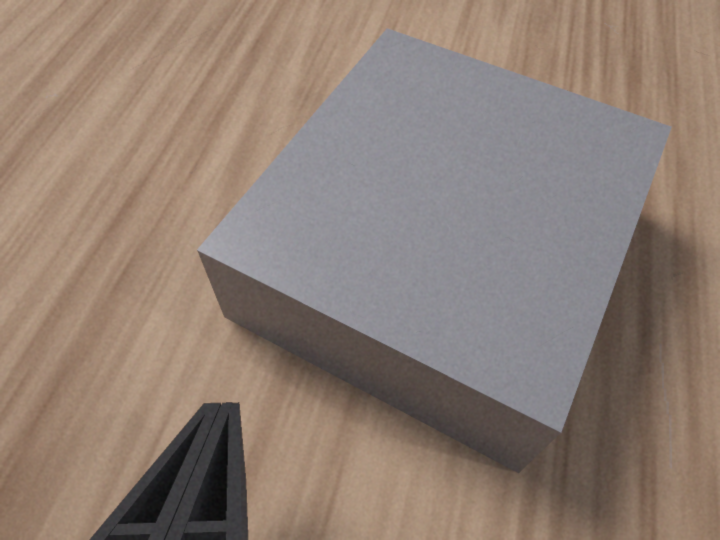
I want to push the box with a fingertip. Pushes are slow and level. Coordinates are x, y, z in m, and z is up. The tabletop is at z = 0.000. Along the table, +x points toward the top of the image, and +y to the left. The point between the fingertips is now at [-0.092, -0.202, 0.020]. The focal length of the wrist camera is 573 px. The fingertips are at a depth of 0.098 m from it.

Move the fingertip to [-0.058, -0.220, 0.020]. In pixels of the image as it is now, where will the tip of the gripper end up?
[334, 273]

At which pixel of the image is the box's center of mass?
[444, 223]

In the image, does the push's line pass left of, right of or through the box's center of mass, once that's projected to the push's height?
Left of it

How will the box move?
It slides, and turns clockwise by about 5° (seen from above).
